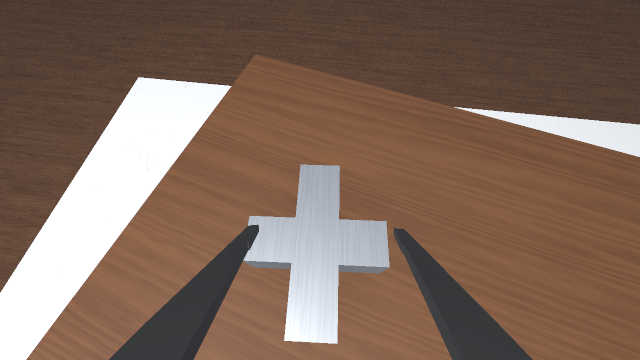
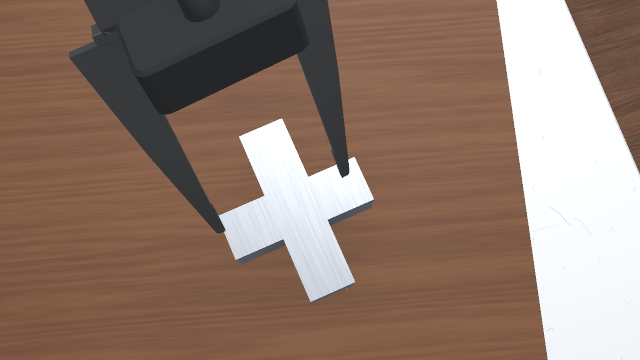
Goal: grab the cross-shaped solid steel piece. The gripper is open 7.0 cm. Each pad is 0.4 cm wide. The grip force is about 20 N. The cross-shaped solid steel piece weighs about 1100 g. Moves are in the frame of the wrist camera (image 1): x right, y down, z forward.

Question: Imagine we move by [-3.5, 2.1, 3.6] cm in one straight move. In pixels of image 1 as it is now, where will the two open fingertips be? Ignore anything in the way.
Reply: [219, 248] and [324, 251]

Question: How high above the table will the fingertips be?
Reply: 1.9 cm

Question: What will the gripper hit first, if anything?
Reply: The cross-shaped solid steel piece

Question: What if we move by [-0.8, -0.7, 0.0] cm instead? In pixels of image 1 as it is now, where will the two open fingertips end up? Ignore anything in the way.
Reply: [242, 213] and [377, 216]

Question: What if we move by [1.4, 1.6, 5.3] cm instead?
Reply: [296, 235] and [391, 237]

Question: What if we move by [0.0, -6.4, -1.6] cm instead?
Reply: [250, 95] and [404, 97]

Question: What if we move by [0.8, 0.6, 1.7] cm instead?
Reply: [279, 232] and [398, 235]
